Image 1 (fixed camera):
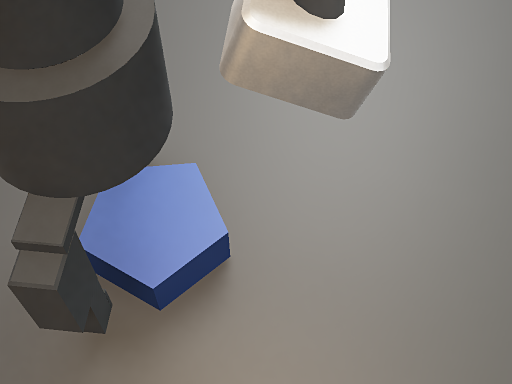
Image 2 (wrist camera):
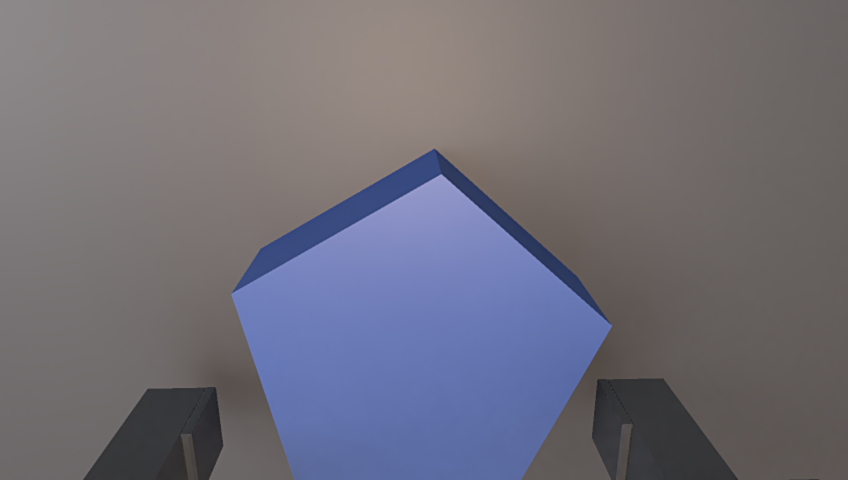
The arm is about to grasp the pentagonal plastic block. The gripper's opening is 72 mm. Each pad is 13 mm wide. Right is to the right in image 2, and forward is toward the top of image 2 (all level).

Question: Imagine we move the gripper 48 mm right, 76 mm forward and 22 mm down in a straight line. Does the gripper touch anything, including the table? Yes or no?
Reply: Yes
